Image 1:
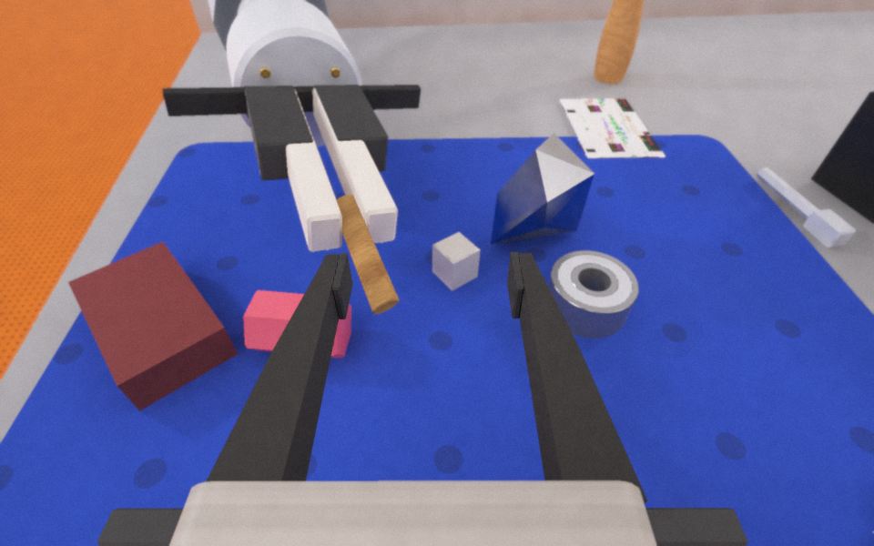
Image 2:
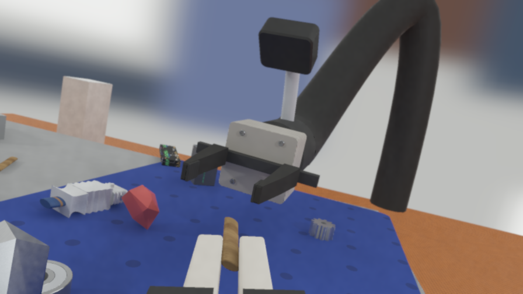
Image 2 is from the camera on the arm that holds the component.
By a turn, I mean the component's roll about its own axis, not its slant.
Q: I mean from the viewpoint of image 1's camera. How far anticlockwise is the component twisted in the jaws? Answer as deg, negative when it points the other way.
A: 27
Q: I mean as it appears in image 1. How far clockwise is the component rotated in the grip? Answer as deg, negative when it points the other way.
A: -27
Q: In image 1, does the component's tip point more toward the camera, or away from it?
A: Toward
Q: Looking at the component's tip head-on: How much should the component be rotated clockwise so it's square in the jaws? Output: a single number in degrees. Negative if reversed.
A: 27
